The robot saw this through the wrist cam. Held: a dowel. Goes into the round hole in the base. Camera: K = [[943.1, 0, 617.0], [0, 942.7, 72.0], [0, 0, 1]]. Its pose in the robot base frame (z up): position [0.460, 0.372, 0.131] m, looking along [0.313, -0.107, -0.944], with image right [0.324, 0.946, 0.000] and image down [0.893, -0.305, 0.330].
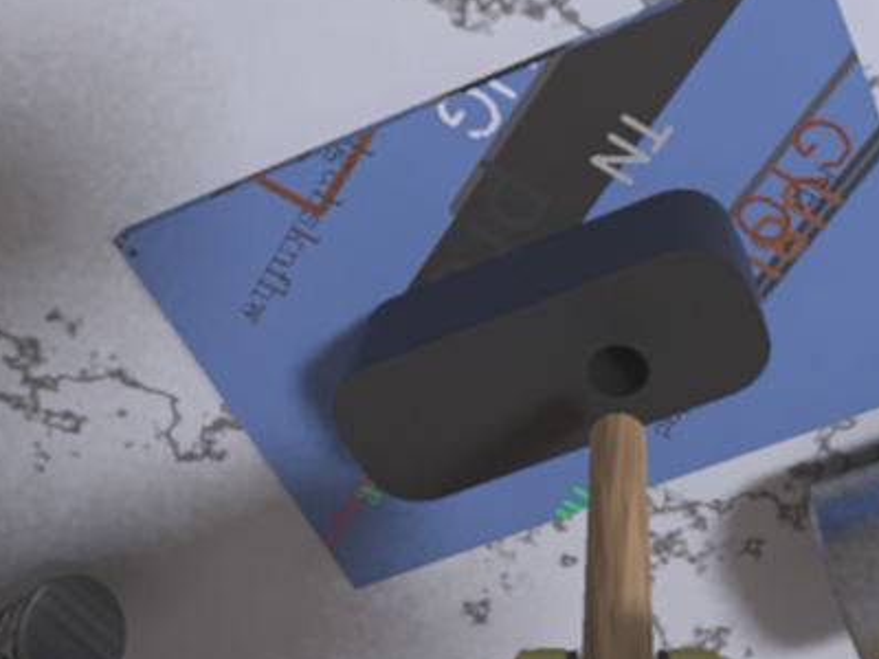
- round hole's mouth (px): (617, 371)
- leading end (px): (617, 436)
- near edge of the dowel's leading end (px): (617, 413)
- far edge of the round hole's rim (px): (617, 397)
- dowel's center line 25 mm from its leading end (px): (617, 608)
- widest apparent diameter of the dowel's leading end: 55 px
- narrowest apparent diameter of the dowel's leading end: 45 px
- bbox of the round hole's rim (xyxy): [586, 345, 649, 397]
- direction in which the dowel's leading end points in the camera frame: [0.00, -0.33, 0.94]
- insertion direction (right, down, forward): [0.00, -0.33, 0.94]
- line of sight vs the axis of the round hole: 37°
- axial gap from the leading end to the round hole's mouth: 12.0 mm
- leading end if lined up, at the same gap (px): (617, 431)
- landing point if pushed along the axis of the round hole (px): (617, 375)
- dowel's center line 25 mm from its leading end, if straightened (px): (617, 608)
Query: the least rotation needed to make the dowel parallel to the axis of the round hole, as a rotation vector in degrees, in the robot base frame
[0, 0, 0]
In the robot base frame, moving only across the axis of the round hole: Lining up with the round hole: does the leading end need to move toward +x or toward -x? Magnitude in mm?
-x, 0.7 mm
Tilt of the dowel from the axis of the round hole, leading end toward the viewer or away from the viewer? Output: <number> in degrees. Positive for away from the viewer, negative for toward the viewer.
0
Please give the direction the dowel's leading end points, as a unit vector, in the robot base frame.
[0.00, 0.00, -1.00]
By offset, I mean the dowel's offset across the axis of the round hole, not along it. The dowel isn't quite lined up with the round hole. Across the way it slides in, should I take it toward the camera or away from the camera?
toward
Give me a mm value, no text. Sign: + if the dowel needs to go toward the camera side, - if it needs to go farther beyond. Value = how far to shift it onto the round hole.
0.7
